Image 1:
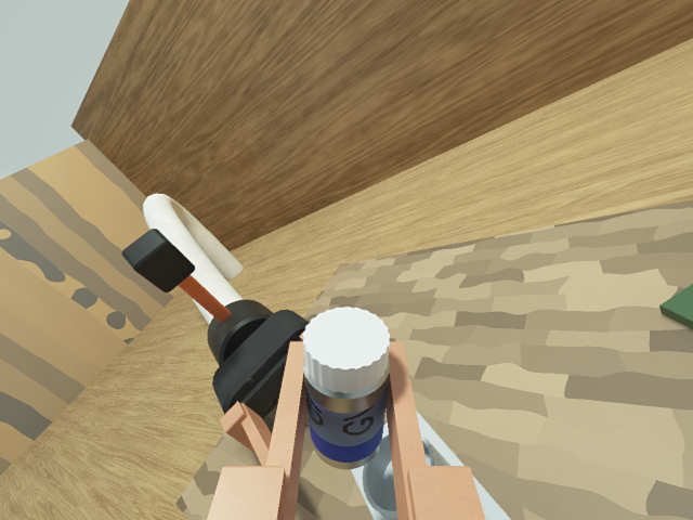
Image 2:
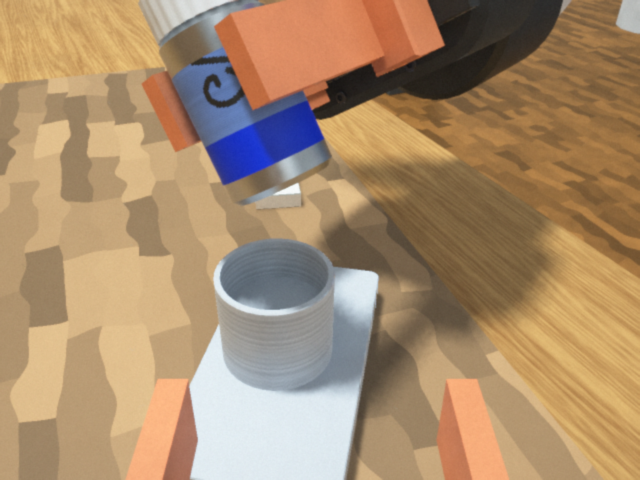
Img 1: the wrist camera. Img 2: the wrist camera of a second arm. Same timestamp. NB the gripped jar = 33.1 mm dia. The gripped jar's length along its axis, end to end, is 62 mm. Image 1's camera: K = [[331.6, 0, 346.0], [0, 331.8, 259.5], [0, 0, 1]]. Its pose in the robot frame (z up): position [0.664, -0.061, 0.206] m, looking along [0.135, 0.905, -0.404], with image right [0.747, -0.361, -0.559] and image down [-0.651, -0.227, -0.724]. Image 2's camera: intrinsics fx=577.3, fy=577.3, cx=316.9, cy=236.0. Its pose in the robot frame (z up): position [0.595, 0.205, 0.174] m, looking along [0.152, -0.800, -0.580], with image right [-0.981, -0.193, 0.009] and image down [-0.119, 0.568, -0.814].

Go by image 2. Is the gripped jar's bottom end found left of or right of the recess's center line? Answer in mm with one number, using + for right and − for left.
4.2
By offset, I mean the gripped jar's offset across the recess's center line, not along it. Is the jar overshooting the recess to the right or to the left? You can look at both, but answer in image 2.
right
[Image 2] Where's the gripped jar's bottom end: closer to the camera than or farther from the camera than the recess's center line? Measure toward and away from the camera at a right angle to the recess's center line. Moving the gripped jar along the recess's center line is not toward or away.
Closer
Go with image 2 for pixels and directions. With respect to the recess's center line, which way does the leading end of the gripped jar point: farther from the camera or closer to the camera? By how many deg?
26° closer
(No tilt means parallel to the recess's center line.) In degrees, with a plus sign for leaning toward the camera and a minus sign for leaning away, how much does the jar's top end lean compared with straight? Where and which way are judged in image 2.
-26°
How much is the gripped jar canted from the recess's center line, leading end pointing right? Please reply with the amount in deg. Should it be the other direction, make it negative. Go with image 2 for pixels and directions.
23
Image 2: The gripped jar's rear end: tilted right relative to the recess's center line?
No
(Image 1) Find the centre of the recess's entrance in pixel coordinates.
(396, 467)
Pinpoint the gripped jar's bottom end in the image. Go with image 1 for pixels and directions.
(346, 433)
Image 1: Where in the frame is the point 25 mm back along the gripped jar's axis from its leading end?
(346, 399)
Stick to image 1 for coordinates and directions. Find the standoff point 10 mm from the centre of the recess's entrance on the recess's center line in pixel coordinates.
(386, 457)
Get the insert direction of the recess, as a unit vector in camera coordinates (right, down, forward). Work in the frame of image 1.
[0.56, 0.72, 0.40]
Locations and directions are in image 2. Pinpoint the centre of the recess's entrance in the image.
(274, 272)
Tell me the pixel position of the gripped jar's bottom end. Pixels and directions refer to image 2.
(284, 184)
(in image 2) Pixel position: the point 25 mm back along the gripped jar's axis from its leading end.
(248, 107)
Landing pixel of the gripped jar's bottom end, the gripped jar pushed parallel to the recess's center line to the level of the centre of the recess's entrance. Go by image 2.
(287, 279)
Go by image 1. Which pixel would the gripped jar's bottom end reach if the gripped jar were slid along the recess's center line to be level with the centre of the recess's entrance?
(387, 471)
